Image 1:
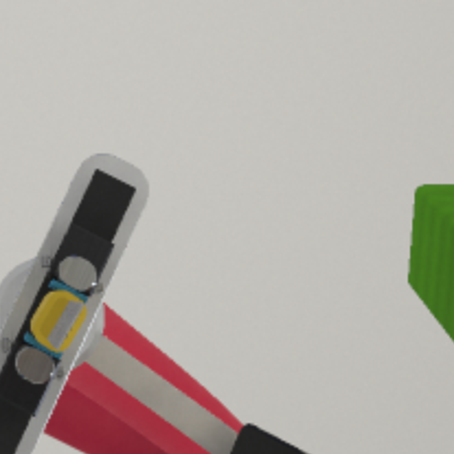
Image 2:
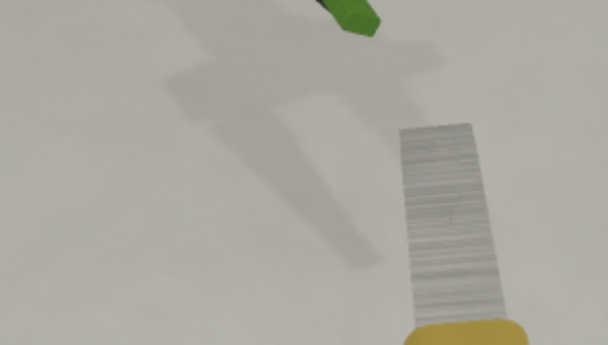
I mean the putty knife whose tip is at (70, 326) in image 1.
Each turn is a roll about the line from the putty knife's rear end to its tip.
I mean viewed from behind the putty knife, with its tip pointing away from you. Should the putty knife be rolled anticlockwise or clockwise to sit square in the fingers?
Clockwise
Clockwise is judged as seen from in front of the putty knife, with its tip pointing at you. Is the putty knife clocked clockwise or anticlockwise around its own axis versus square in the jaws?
Clockwise
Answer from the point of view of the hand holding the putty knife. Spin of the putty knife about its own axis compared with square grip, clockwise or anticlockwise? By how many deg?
6 degrees anticlockwise
